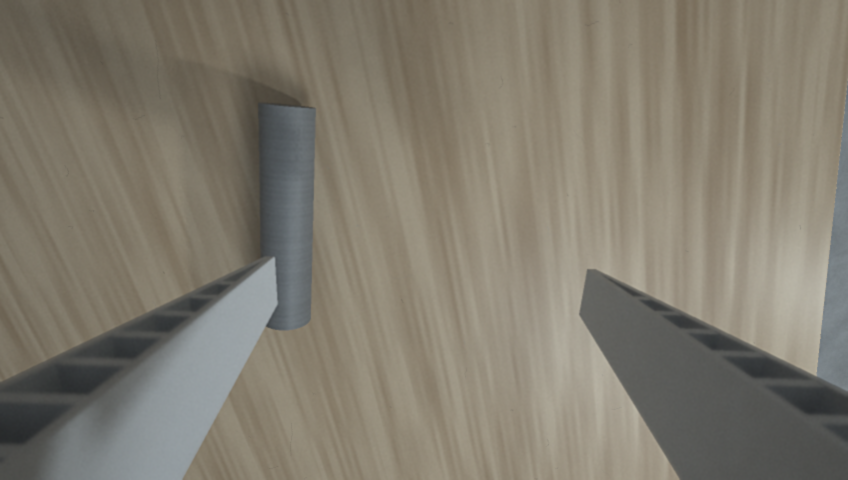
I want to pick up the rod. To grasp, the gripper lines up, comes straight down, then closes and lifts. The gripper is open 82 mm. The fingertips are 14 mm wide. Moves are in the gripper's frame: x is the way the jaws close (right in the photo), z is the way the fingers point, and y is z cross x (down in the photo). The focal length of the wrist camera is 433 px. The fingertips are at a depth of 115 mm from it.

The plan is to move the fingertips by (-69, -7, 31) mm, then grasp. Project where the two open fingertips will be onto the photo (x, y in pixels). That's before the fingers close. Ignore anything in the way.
(87, 212) and (344, 223)

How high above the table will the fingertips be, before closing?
29 mm

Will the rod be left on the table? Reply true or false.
true

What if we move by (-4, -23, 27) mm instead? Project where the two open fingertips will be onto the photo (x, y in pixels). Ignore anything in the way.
(283, 175) and (549, 188)

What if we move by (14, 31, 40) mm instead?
(351, 316) and (567, 324)

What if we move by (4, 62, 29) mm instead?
(318, 404) and (537, 409)

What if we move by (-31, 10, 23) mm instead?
(202, 277) and (459, 286)
